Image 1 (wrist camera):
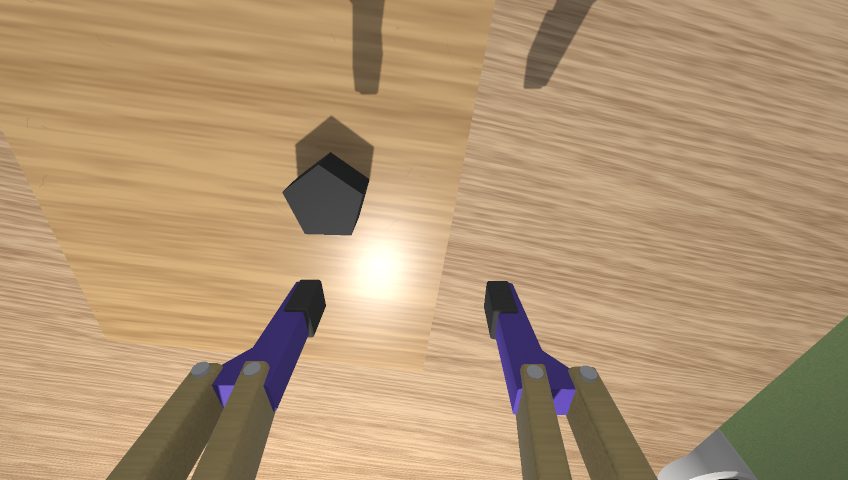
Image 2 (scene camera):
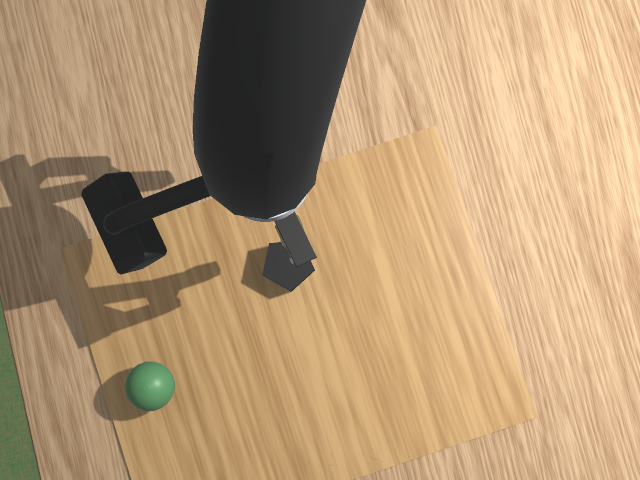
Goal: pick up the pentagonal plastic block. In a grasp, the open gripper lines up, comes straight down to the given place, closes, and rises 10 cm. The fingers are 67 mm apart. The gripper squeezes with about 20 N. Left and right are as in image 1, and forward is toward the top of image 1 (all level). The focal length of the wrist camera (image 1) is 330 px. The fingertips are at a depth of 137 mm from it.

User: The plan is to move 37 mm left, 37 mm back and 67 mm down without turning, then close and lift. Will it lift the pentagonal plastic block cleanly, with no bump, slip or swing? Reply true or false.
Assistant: false

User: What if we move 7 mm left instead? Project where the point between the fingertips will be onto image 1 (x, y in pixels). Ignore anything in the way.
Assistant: (387, 293)

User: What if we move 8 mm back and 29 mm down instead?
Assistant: (408, 268)
